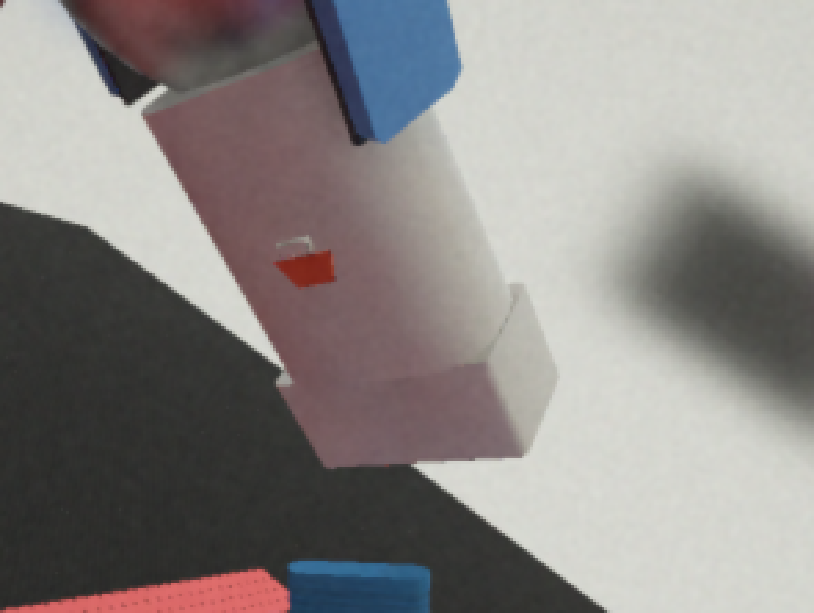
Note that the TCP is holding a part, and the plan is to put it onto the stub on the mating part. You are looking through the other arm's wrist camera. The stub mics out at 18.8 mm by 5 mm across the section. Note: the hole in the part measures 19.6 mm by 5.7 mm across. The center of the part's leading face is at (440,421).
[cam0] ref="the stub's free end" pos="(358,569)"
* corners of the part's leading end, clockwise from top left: (368,391), (562,373), (527,459), (321,469)
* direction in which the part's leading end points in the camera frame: [0.39, 0.71, 0.59]
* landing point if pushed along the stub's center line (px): (436,554)
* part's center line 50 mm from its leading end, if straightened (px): (448,40)
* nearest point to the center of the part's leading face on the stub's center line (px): (359,430)
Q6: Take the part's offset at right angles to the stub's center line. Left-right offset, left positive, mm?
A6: -10.4 mm
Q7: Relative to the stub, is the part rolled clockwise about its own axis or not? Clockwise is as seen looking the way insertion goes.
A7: yes
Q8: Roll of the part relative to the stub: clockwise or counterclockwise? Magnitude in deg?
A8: clockwise, 23 degrees
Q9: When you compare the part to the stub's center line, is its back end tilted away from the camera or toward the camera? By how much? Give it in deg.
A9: toward, 23 degrees
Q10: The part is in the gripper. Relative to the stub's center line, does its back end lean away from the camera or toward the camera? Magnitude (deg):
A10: toward, 23 degrees
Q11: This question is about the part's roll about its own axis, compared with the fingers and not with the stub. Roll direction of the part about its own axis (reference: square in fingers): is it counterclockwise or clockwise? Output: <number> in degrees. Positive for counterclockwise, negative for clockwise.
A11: 20
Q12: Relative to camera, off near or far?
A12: Far
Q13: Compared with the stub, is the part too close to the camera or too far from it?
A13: Too far
